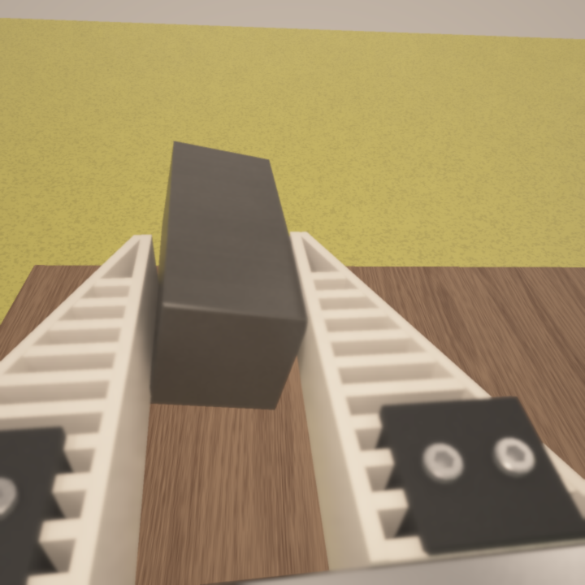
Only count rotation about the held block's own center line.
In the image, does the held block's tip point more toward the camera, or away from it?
Away
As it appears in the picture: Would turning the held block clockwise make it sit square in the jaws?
No
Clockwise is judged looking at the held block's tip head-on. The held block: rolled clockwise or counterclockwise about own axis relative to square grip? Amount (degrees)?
12° counterclockwise
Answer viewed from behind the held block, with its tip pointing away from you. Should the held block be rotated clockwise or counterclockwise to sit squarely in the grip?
Counterclockwise
